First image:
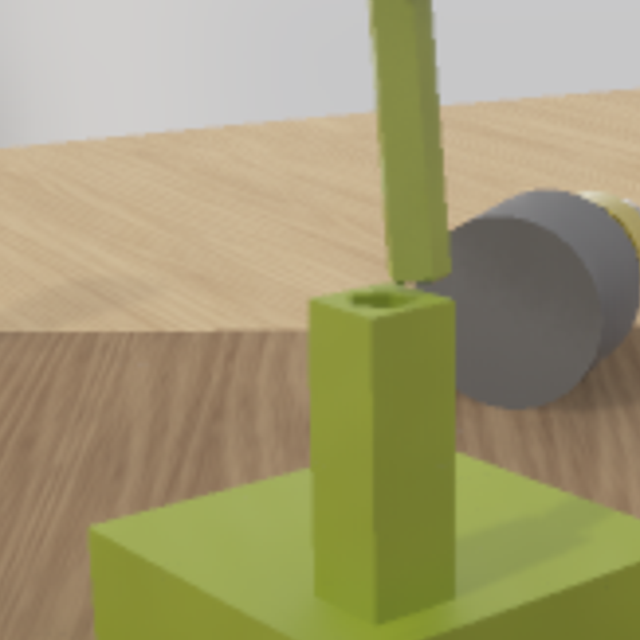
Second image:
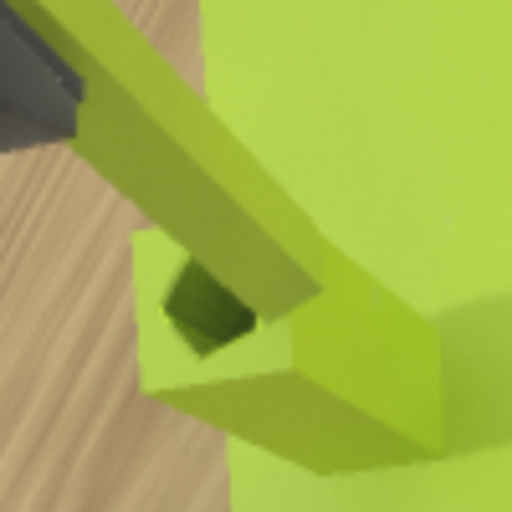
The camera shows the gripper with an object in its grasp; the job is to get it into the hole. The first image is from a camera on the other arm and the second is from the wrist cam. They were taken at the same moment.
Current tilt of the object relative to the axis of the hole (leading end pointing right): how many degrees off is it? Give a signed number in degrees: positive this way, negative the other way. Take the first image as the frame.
3.9
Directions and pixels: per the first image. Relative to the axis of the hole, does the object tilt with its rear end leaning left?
Yes
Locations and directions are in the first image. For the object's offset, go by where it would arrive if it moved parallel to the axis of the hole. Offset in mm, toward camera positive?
-5.1 mm
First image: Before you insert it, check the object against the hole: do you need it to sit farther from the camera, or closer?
Closer
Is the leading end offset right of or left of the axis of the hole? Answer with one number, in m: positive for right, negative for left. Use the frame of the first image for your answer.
0.0050
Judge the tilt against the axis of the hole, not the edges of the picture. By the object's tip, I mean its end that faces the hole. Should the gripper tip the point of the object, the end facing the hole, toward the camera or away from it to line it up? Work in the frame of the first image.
Away from it
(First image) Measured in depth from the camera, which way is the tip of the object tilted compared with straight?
Toward the camera
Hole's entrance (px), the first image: (380, 299)
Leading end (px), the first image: (418, 279)
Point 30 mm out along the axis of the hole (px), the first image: (379, 74)
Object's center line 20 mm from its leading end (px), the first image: (407, 131)
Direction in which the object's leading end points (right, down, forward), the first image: [0.07, 0.98, 0.16]
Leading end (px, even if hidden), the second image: (281, 271)
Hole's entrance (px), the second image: (210, 300)
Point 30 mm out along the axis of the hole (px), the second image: (28, 187)
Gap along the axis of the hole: 0.0014 m
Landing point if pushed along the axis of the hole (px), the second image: (288, 276)
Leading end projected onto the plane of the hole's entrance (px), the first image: (418, 289)
